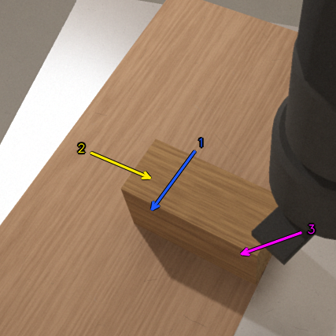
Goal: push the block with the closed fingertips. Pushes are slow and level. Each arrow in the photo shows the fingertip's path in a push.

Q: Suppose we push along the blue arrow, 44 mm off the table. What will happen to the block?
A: It slides, and turns counterclockwise by about 45° (seen from above).
